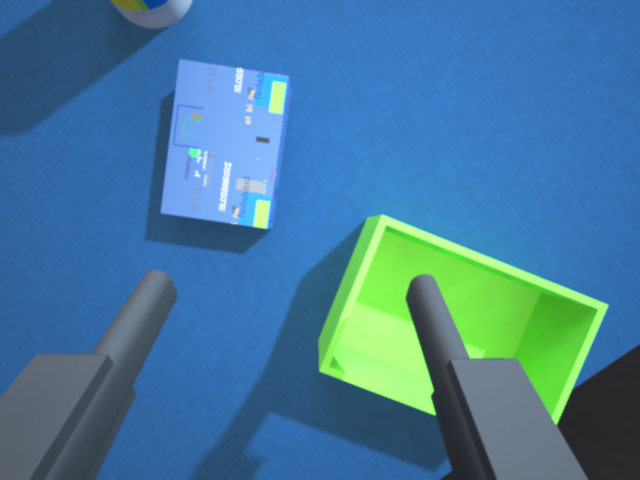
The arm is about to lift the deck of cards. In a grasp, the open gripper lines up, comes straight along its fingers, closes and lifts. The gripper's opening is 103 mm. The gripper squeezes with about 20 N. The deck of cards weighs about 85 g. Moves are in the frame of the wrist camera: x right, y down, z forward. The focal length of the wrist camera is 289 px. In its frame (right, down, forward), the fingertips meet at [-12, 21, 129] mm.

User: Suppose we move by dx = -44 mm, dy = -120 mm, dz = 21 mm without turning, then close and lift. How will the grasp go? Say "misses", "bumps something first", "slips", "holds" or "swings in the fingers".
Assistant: misses

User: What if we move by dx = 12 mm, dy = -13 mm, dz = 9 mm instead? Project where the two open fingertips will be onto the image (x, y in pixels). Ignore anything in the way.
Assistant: [210, 254] and [425, 257]

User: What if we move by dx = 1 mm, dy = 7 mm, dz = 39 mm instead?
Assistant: [210, 287] and [388, 289]
